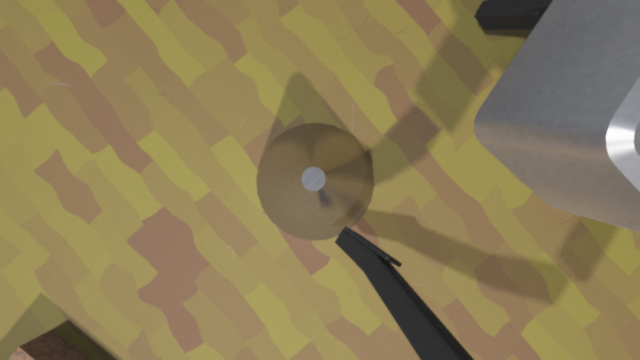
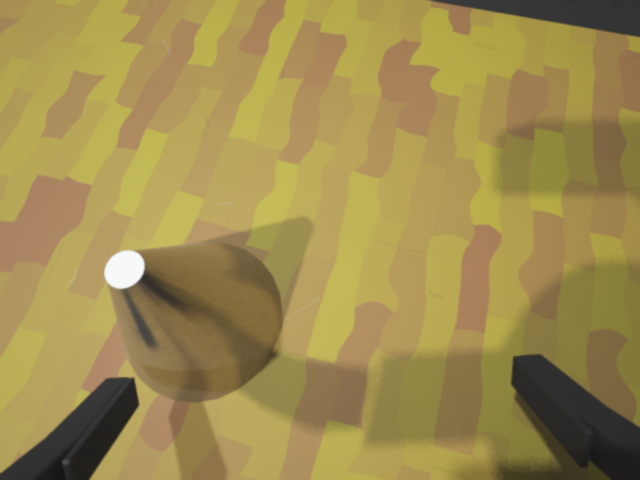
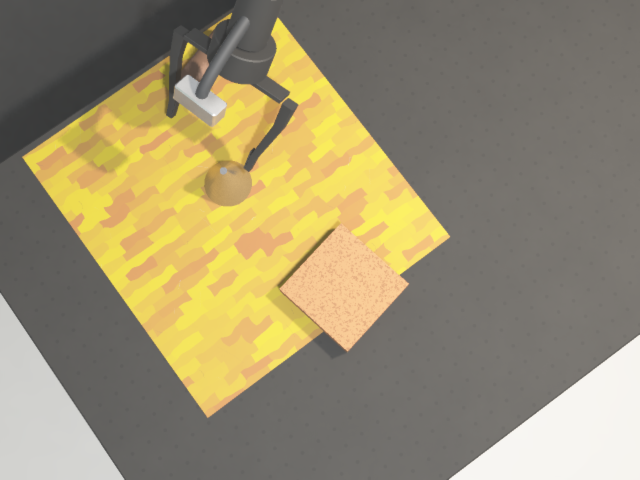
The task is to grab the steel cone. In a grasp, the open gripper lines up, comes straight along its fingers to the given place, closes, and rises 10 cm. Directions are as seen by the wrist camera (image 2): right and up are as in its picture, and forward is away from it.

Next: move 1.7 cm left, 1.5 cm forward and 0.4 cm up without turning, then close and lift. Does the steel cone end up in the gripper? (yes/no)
no

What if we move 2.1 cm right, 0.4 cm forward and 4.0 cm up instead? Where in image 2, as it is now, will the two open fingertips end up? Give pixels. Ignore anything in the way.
[214, 250] and [575, 231]

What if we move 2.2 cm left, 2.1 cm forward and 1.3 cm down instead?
[101, 405] and [416, 388]
